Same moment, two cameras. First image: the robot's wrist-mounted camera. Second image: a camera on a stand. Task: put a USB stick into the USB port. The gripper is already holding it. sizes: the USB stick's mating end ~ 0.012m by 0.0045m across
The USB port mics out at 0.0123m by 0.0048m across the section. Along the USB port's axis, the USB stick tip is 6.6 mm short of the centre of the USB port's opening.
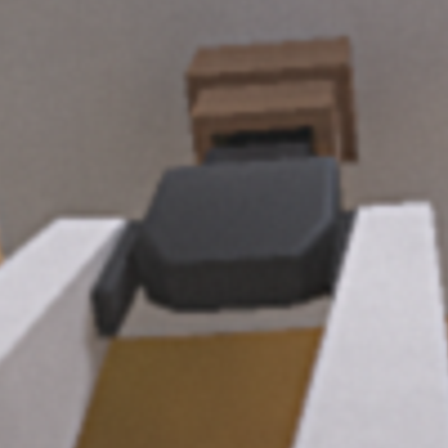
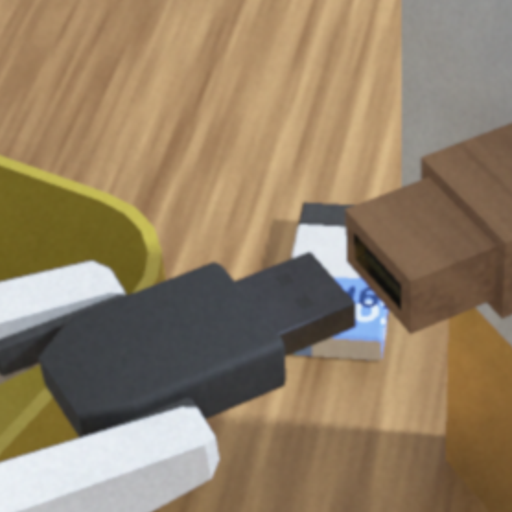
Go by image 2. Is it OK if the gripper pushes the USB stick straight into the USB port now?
Yes. It's lined up and straight, so guide it straight in.
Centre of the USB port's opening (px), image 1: (264, 148)
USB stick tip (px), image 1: (260, 163)
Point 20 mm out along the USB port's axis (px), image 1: (251, 200)
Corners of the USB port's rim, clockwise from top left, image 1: (210, 132), (314, 125), (318, 163), (215, 170)
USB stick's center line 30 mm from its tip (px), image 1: (240, 253)
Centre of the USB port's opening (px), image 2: (377, 271)
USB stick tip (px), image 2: (333, 288)
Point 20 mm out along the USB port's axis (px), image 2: (242, 325)
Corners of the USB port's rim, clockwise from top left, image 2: (353, 231), (401, 284), (401, 312), (354, 259)
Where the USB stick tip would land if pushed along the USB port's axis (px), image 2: (377, 270)
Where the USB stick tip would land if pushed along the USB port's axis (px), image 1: (264, 147)
